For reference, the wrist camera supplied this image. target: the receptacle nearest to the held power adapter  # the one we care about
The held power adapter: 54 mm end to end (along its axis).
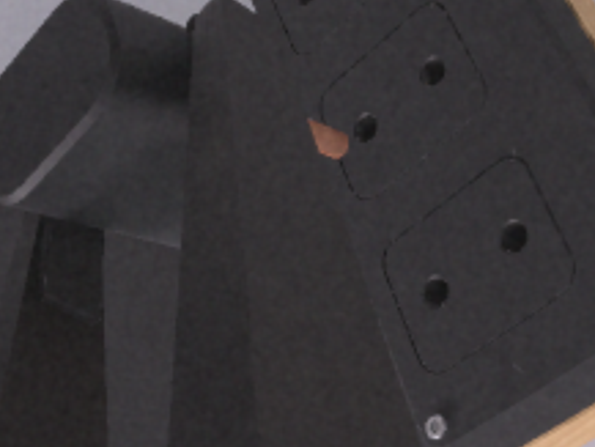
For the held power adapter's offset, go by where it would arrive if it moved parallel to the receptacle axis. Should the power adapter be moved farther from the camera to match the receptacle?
No
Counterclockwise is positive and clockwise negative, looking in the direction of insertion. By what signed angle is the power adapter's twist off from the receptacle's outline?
+3.1°
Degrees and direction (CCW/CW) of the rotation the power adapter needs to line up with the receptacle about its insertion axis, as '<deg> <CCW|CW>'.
3.1 CW
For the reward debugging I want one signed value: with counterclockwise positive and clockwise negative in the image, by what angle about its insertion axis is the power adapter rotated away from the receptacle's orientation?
3.1°
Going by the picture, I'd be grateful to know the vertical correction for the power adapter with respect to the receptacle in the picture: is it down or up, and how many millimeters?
Down, 5 mm
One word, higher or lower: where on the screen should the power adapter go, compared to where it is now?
lower
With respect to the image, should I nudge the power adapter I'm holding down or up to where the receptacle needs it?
down
